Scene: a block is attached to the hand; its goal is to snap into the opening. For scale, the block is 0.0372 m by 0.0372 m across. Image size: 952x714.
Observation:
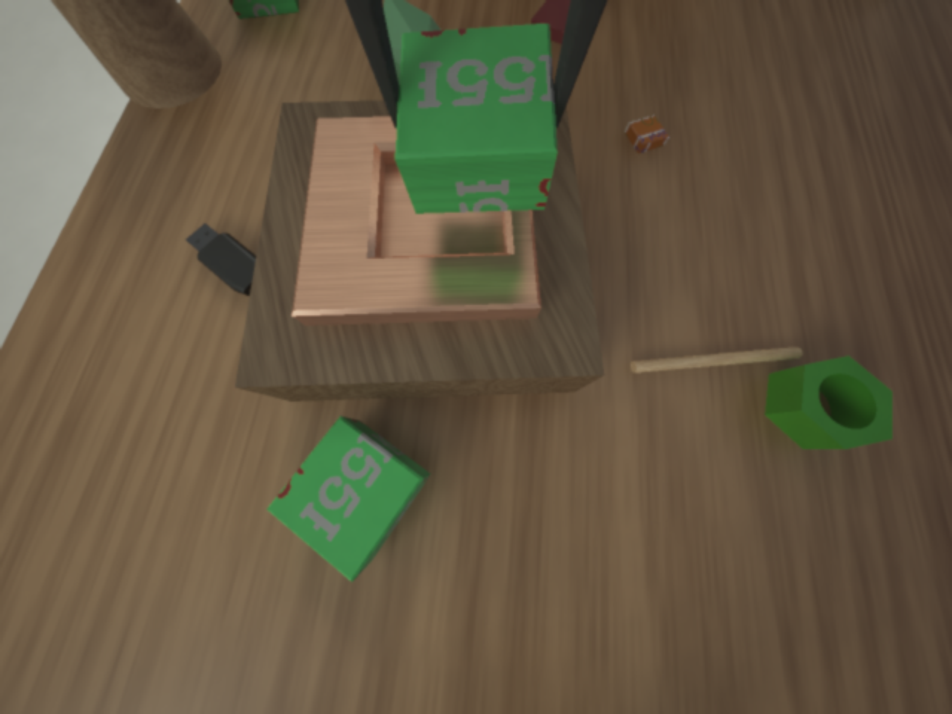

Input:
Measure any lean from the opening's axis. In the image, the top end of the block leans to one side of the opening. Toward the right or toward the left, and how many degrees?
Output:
Toward the left, 3°
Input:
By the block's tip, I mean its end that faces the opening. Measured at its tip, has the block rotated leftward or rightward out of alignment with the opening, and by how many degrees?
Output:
Rightward, 3°
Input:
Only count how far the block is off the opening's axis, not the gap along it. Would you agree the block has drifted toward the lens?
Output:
Yes
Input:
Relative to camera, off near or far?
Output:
Near
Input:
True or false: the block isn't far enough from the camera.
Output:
True
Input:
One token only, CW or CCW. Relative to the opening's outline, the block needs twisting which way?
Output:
CCW
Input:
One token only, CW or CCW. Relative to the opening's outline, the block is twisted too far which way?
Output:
CW
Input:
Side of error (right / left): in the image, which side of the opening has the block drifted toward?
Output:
Right
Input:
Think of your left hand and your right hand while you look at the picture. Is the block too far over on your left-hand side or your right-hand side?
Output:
It's too far over on the right-hand side.
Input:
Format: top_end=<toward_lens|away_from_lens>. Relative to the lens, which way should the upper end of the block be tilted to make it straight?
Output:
top_end=away_from_lens
